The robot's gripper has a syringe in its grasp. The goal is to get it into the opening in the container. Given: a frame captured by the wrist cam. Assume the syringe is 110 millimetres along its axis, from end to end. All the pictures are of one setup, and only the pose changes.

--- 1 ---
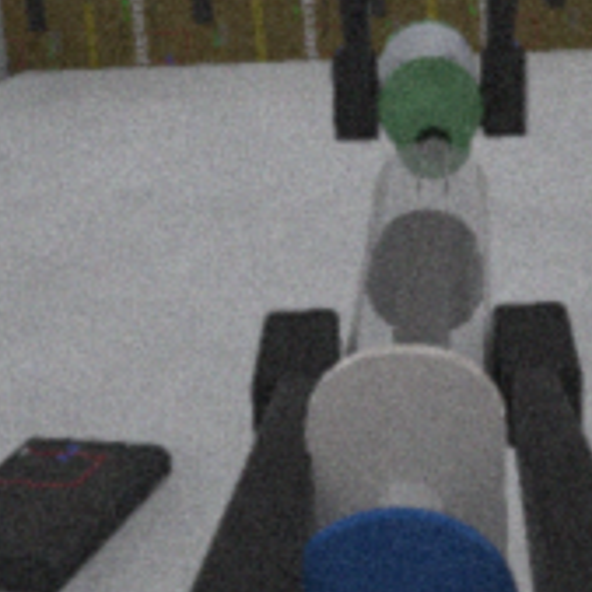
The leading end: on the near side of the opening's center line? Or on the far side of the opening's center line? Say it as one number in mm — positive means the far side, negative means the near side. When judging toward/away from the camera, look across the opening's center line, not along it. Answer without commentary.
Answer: -3

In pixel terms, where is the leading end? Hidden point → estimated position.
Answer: [435, 149]

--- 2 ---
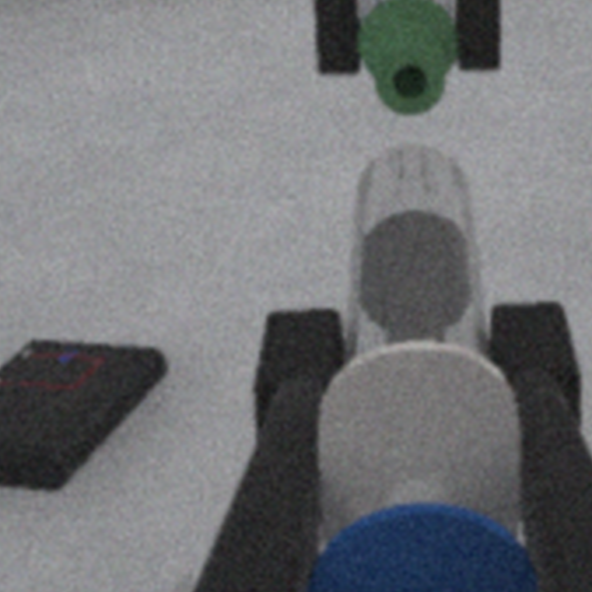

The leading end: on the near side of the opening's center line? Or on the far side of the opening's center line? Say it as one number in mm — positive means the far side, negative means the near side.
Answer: 2

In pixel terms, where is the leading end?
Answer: [412, 152]

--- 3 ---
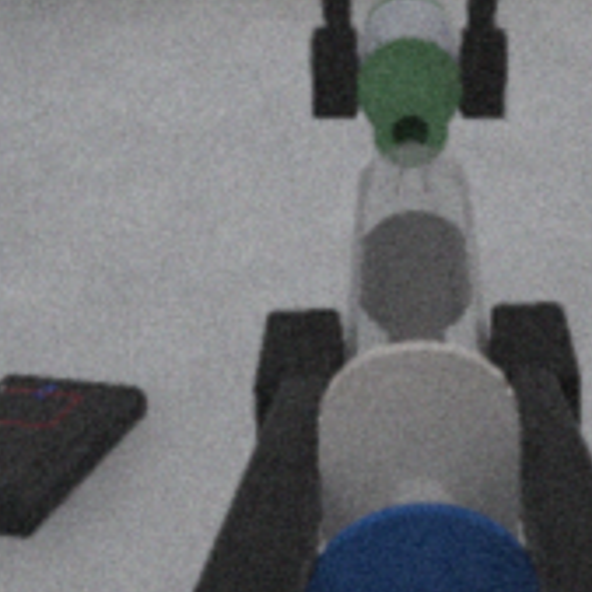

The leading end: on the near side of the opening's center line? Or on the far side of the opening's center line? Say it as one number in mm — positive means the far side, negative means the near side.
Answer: -1

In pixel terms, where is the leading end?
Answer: [412, 152]

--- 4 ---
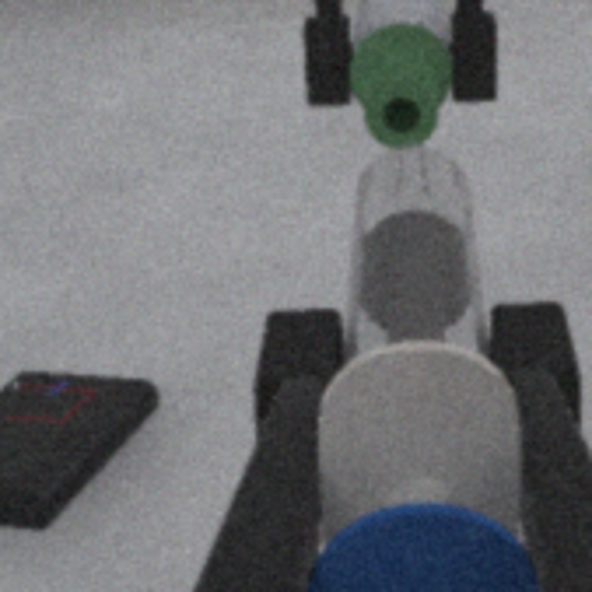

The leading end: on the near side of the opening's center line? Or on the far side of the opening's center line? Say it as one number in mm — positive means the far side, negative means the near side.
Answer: 0

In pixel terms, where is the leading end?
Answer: [412, 152]
